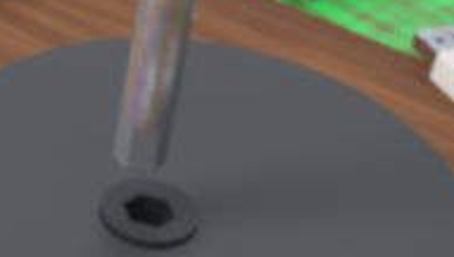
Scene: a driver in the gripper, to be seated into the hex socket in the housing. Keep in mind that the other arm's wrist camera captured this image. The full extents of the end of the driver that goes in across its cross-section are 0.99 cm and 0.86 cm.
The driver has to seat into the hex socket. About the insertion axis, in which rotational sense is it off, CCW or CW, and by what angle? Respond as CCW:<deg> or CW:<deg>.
CCW:12

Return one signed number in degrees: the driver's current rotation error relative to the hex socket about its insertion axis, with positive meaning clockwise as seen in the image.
-12

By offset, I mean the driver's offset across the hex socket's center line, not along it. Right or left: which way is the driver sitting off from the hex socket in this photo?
left

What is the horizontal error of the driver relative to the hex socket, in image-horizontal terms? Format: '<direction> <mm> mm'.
left 4 mm
